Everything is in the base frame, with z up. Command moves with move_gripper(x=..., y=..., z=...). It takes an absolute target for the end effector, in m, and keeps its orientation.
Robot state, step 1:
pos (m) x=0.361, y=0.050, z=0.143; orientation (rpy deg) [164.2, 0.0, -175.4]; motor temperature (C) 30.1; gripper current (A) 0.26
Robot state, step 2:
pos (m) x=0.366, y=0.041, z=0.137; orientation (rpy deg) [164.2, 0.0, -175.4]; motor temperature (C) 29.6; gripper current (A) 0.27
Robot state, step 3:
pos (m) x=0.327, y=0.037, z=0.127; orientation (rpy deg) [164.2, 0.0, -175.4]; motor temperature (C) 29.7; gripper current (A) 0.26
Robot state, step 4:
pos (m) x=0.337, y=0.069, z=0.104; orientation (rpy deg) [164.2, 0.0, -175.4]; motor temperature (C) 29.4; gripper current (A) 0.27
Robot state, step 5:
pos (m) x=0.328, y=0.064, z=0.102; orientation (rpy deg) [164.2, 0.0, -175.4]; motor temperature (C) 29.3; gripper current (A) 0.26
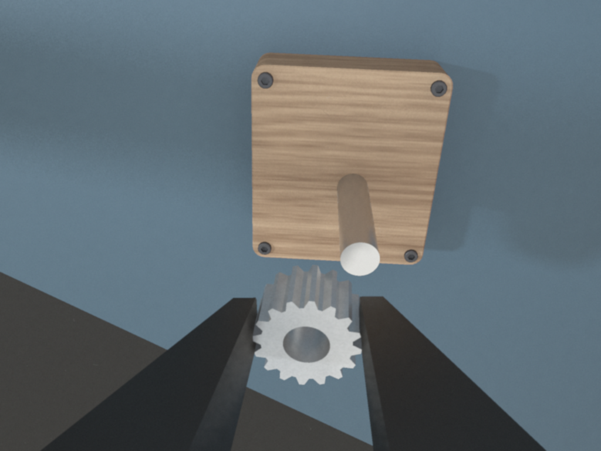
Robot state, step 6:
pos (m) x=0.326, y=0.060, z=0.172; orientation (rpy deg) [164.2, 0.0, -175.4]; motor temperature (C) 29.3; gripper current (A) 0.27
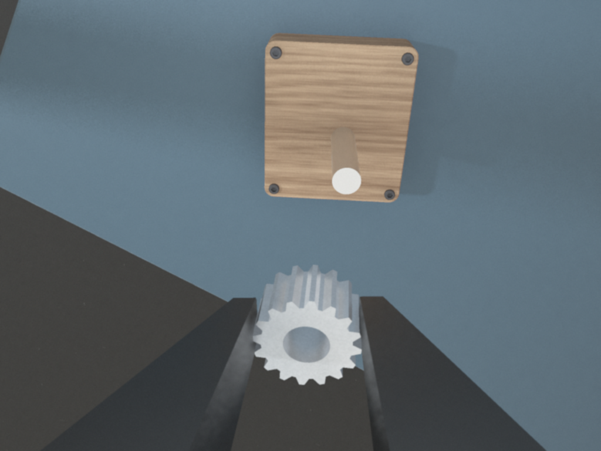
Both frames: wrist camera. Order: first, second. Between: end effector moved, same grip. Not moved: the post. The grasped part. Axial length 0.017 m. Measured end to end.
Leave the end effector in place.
move_gripper(x=0.326, y=0.060, z=0.172)
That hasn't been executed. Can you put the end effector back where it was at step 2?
move_gripper(x=0.366, y=0.041, z=0.137)
